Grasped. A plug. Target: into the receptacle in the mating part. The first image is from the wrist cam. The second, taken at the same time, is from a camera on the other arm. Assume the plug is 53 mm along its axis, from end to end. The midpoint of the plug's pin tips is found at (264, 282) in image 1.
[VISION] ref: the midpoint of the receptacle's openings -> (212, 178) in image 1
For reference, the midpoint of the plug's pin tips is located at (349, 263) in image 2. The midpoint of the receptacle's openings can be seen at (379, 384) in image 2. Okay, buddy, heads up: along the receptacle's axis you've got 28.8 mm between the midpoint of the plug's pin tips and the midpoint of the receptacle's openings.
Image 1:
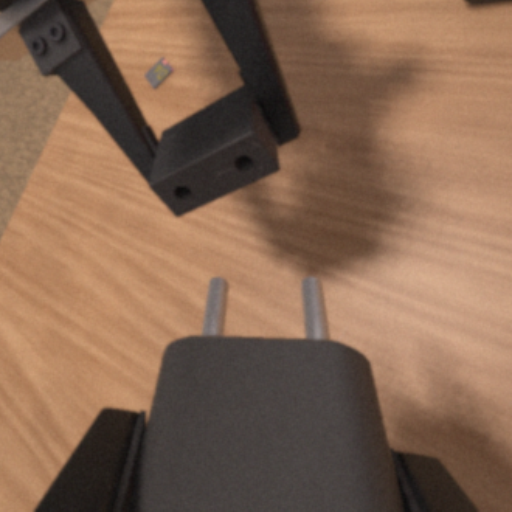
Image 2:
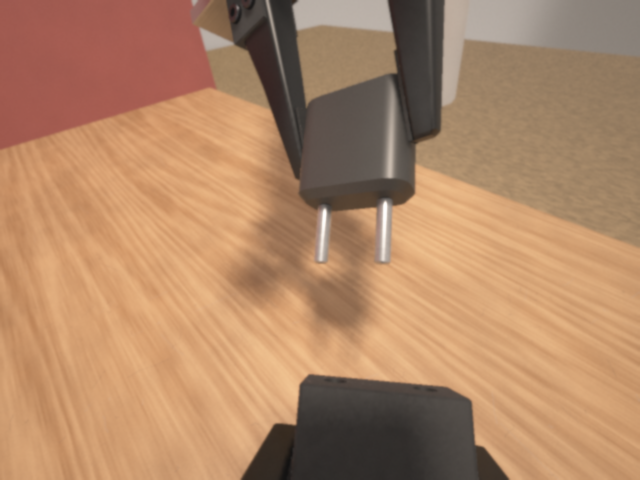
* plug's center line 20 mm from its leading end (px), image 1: (263, 371)
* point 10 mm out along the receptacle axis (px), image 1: (210, 204)
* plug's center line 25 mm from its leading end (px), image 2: (354, 181)
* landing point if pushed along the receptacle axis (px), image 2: (345, 374)
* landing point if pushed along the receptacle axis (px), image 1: (257, 194)
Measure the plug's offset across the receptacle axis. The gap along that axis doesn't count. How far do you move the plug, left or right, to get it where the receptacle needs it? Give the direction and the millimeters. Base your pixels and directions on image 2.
7.9 mm right
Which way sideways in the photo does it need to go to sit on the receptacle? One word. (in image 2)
right
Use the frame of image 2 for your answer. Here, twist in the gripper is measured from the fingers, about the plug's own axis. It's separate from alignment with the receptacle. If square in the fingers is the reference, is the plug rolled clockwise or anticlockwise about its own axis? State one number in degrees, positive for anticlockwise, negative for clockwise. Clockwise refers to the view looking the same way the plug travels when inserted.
11
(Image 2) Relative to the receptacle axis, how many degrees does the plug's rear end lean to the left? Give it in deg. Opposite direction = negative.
-1
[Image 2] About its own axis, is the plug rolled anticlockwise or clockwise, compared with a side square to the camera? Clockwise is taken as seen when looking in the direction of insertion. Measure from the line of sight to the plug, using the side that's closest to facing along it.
clockwise
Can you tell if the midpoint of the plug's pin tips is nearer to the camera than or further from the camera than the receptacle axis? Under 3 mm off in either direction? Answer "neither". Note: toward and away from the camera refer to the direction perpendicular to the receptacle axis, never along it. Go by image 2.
further
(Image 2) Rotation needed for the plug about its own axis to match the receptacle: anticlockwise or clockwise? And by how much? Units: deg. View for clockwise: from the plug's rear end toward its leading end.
24 degrees anticlockwise
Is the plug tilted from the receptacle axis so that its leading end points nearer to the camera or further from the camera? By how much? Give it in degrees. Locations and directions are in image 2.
6 degrees further
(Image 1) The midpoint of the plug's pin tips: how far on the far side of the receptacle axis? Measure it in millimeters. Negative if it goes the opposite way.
5.1
